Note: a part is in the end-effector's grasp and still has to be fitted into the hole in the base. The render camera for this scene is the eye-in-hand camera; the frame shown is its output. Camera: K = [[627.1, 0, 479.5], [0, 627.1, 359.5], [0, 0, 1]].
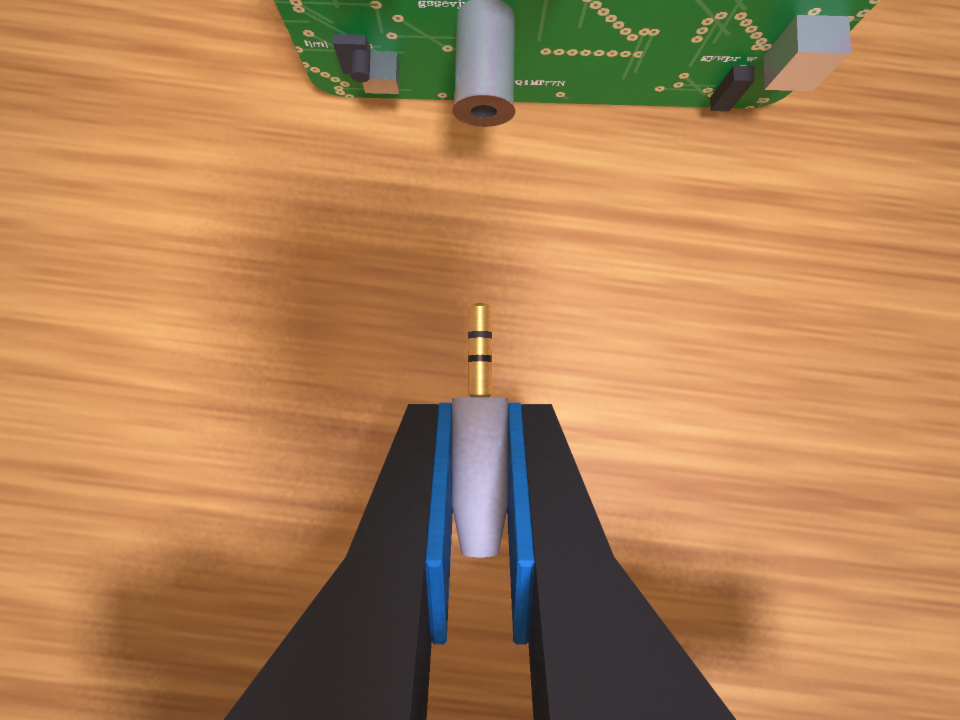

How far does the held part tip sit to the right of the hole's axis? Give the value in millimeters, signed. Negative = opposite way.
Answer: 0.0
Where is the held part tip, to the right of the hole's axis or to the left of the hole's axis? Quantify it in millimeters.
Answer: 0.0 mm
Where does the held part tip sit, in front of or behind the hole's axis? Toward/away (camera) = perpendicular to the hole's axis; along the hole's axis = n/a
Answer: Behind
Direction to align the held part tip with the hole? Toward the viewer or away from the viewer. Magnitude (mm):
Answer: Toward, 3.4 mm
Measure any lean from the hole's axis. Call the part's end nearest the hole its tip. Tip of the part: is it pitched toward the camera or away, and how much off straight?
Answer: Toward, 2°
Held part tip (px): (479, 304)
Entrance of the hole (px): (483, 111)
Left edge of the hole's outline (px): (470, 111)
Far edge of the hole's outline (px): (483, 117)
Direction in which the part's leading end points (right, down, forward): [0.00, -1.00, 0.08]
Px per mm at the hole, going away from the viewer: 3.4
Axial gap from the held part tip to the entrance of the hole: 28.6 mm
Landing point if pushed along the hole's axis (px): (483, 122)
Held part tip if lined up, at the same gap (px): (480, 299)
